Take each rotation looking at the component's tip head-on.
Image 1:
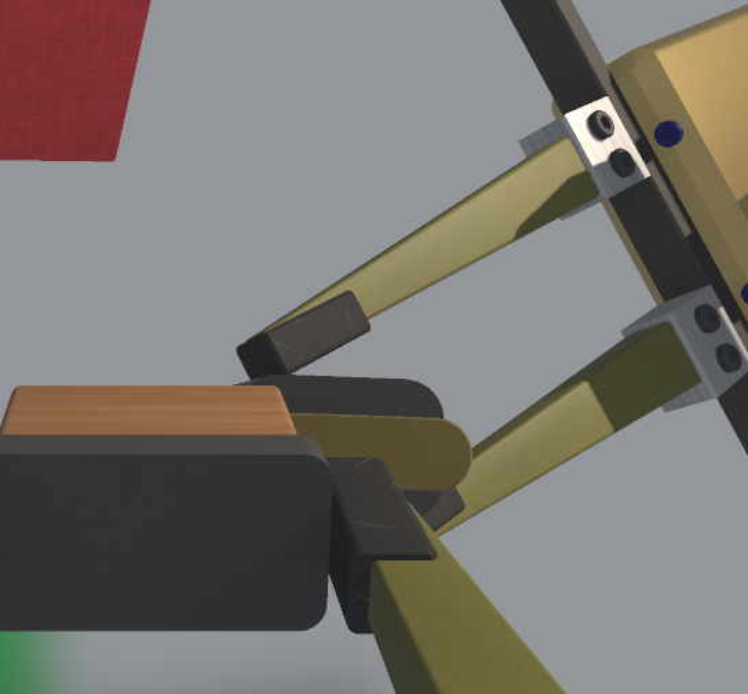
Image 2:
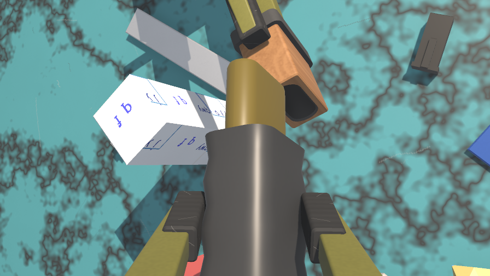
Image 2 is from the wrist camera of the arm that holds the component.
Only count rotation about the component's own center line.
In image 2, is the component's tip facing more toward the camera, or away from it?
Away
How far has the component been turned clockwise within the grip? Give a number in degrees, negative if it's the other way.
29
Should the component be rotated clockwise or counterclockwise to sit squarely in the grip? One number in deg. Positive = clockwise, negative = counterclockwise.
-29
